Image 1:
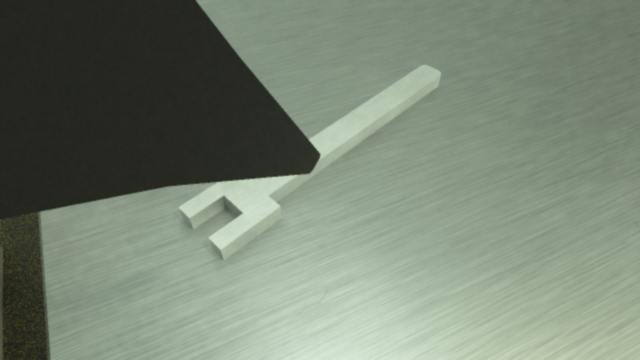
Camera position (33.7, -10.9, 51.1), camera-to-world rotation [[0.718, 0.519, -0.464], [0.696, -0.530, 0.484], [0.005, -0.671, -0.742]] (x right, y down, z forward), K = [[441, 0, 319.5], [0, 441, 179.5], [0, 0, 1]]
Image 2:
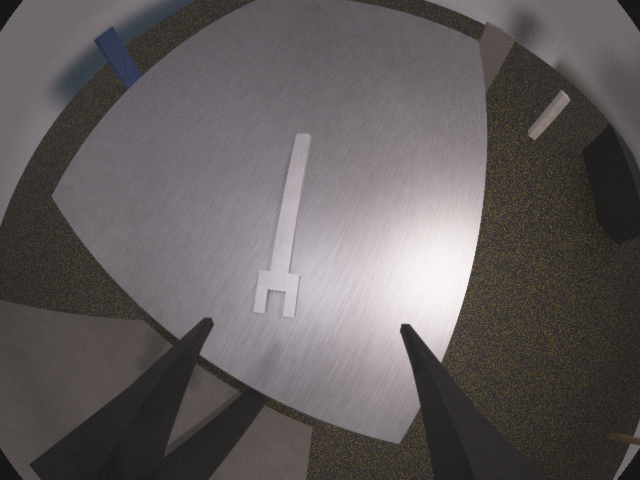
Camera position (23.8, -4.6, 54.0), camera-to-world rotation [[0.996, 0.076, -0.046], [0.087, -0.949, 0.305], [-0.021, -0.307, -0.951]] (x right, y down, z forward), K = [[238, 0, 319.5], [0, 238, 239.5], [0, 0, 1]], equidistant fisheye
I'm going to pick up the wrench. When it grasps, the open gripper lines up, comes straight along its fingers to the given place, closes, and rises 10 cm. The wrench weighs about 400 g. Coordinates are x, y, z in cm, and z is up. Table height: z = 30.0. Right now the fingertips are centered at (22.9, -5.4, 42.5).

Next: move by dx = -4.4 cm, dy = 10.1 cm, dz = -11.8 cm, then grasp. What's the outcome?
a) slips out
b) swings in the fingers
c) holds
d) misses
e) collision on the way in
c

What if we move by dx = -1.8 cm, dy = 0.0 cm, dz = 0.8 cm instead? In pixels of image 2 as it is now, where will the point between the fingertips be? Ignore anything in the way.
(263, 324)

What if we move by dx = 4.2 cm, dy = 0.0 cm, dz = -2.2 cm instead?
(380, 330)

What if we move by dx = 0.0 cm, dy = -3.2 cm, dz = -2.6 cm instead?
(302, 378)

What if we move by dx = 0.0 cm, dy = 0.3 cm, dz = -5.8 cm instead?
(311, 319)
